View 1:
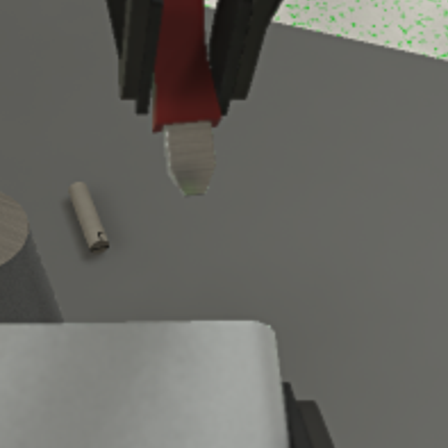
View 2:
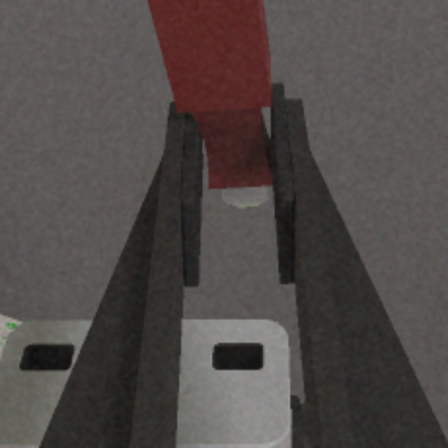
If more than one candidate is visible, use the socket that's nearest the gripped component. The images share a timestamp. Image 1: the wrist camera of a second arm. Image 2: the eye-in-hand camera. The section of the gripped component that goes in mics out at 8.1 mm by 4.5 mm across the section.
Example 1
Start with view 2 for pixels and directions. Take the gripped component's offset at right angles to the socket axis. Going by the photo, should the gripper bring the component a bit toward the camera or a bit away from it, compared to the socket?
A bit toward the camera, 3.1 mm.
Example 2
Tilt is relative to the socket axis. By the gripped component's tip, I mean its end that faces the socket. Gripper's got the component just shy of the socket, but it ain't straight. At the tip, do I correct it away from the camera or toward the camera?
Toward
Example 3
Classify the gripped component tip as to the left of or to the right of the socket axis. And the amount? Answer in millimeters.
2.4 mm right
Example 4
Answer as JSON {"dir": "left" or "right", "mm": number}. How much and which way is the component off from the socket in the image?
{"dir": "right", "mm": 2.4}
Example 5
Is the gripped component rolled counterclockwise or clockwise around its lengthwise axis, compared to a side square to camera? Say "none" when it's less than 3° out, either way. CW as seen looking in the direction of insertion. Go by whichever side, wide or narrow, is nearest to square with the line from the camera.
clockwise
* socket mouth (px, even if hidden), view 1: (197, 374)
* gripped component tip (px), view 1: (194, 194)
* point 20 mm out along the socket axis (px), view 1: (188, 259)
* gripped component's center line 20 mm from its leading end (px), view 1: (181, 83)
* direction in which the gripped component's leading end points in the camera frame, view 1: [0.10, 0.98, -0.18]
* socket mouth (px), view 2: (238, 356)
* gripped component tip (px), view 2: (248, 201)
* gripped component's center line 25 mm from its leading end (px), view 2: (234, 129)
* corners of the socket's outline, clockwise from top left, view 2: (215, 344), (262, 344), (262, 368), (213, 368)
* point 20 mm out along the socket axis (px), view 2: (236, 275)
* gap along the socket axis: 34.3 mm
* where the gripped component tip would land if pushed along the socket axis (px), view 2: (250, 343)
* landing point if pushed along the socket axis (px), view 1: (210, 381)
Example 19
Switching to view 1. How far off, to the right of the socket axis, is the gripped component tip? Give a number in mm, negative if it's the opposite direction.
1.9
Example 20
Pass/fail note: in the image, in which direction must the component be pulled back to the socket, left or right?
Left
